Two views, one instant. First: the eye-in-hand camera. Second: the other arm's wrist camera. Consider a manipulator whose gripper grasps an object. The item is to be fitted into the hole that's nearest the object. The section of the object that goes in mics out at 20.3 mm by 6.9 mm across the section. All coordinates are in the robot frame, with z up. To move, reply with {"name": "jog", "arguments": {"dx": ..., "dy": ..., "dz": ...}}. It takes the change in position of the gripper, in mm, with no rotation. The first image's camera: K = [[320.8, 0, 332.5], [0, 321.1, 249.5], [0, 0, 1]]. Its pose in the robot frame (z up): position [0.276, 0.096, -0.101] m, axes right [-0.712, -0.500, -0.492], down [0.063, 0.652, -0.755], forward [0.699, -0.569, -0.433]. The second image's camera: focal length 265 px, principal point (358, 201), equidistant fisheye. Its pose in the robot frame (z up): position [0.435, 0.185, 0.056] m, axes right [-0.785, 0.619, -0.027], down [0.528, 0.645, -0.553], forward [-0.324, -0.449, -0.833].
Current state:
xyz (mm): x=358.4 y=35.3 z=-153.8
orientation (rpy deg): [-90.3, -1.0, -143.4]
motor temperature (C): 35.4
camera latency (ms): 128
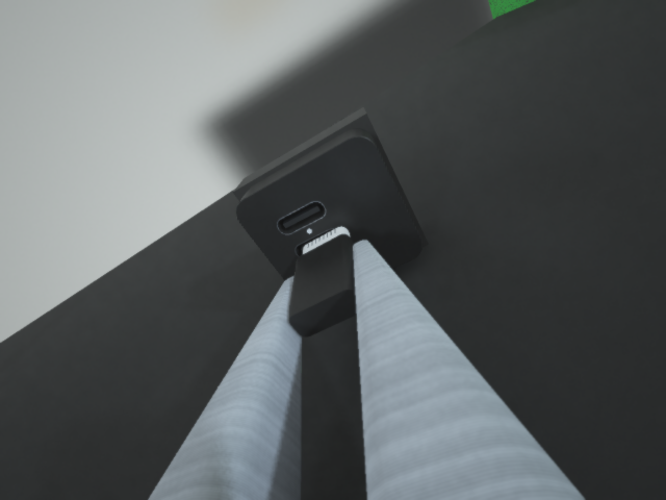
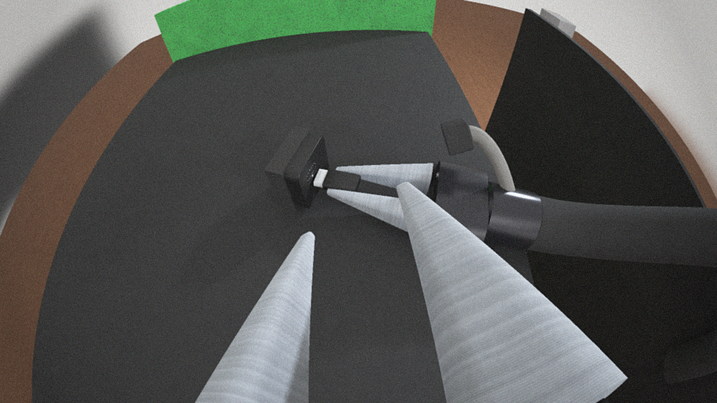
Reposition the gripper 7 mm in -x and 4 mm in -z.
{"name": "jog", "arguments": {"dx": -7.0, "dy": 0.0, "dz": -4.0}}
